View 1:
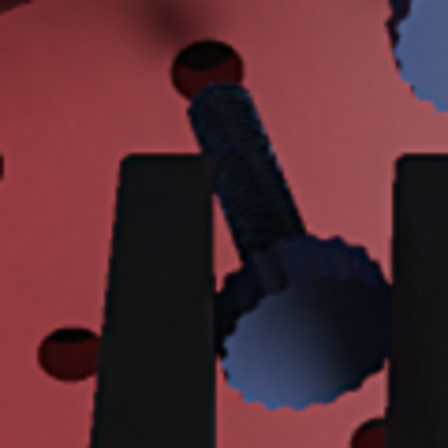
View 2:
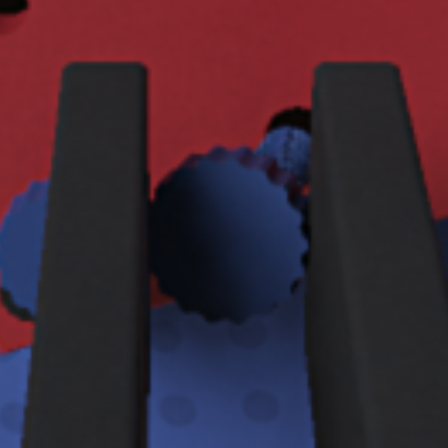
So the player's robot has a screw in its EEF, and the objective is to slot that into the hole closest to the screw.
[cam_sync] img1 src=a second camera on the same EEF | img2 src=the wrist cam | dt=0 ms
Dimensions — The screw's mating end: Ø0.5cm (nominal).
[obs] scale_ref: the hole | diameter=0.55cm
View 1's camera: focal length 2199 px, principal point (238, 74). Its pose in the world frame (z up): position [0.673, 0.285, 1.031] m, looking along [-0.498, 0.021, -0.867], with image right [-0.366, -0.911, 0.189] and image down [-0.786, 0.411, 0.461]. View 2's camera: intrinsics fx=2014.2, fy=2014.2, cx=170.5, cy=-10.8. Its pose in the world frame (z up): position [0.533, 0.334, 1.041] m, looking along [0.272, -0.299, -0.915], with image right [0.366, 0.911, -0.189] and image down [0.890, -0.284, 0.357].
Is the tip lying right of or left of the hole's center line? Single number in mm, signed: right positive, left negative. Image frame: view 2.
0

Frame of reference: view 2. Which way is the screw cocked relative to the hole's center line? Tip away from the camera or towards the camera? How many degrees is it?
away, 8°

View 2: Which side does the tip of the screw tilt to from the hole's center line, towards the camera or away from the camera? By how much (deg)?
away, 8°

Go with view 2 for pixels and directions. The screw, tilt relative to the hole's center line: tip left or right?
right
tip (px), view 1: (219, 106)
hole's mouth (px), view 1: (207, 72)
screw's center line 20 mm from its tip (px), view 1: (294, 298)
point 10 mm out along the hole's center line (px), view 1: (219, 144)
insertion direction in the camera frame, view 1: [-0.10, -0.50, 0.86]
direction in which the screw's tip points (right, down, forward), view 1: [-0.25, -0.61, 0.75]
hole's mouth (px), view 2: (297, 137)
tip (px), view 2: (290, 155)
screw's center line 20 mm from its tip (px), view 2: (235, 224)
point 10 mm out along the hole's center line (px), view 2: (293, 188)
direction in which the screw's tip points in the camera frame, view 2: [0.25, -0.17, 0.95]
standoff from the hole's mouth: 4 mm
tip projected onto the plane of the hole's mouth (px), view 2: (292, 133)
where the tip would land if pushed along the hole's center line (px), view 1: (213, 75)

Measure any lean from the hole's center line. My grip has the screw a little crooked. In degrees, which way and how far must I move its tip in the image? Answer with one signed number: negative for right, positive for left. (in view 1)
-8°
